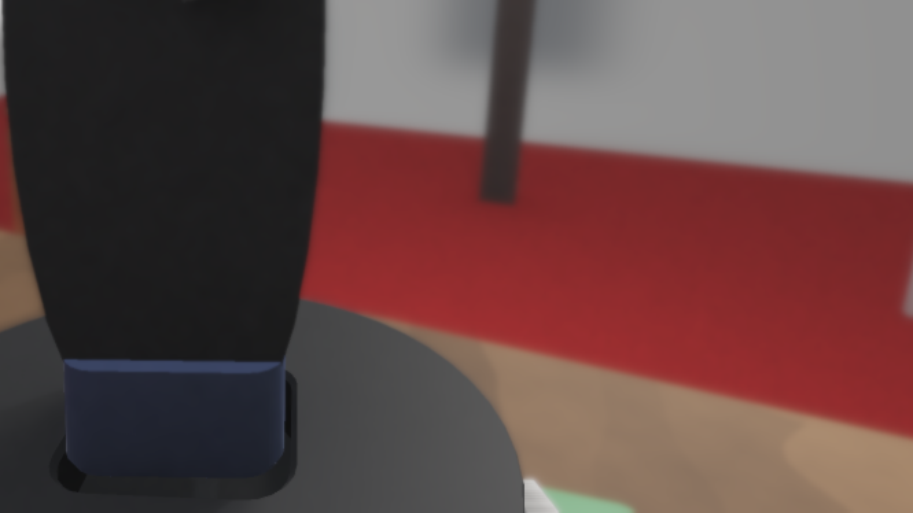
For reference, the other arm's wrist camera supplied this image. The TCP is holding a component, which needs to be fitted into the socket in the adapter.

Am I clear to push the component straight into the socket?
No. Twist the component 2° clockwise, as seen from its back end. Then guide it straight in.

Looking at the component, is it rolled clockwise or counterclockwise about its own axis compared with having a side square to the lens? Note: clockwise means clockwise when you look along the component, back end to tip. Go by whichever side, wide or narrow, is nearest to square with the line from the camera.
Clockwise

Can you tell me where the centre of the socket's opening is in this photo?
(186,417)

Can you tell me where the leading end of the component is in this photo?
(186,413)

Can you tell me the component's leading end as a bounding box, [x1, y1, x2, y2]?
[63, 365, 278, 478]

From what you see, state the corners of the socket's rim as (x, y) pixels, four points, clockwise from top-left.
(114,360), (292,366), (289,496), (41,486)

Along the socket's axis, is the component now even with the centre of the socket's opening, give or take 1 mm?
Yes

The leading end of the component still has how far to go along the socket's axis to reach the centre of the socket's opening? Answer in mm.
0 mm

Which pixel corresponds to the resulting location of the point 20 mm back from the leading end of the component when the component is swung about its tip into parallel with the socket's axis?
(184,229)

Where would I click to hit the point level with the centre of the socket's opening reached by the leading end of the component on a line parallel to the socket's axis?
(186,414)
